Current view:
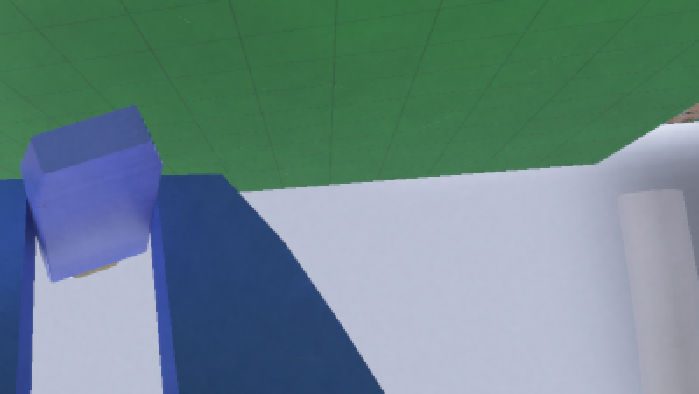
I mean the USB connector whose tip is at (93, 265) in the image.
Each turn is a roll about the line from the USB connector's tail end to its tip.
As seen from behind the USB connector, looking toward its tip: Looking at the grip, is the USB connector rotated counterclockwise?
yes
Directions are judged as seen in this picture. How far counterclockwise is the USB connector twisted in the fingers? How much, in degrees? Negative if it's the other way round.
18
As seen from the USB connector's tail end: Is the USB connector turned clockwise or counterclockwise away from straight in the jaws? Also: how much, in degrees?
18° counterclockwise
